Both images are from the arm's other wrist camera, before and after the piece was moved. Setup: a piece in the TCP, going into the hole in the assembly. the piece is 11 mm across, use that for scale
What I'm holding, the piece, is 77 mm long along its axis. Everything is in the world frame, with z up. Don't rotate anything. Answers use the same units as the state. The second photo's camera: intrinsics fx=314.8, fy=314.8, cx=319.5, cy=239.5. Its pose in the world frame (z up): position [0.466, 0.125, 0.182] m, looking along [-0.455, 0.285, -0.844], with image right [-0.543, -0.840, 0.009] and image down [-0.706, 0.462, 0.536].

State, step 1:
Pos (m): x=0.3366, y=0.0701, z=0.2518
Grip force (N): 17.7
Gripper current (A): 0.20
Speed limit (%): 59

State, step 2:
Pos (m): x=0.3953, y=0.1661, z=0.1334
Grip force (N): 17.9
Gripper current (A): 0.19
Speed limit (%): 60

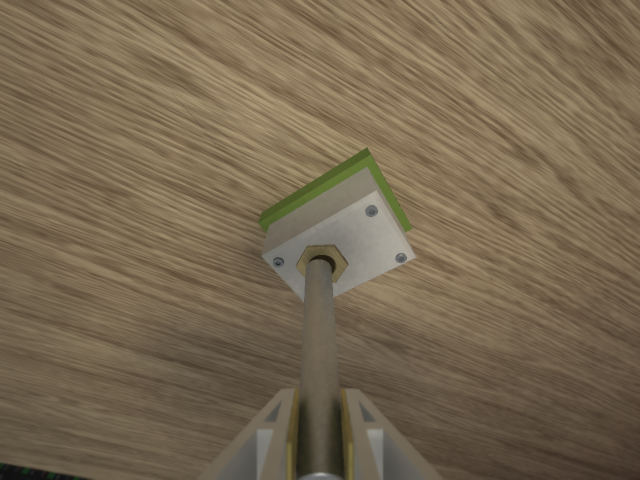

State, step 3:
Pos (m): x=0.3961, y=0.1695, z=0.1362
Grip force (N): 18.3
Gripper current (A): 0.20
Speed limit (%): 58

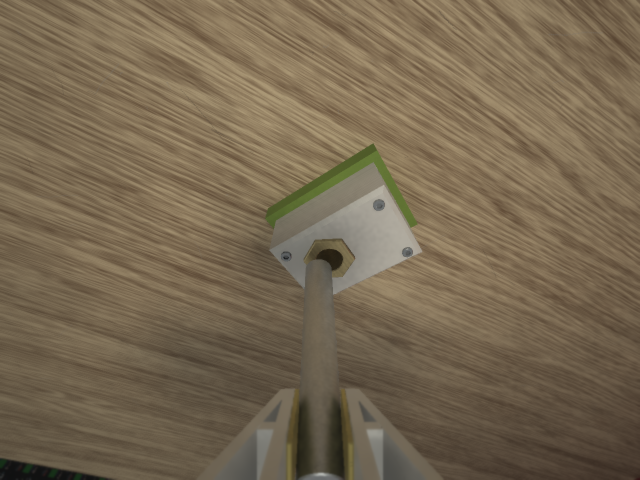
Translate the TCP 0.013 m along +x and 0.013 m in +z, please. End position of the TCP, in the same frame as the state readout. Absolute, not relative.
x=0.4091, y=0.1695, z=0.1492
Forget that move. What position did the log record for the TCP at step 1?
x=0.3366, y=0.0701, z=0.2518
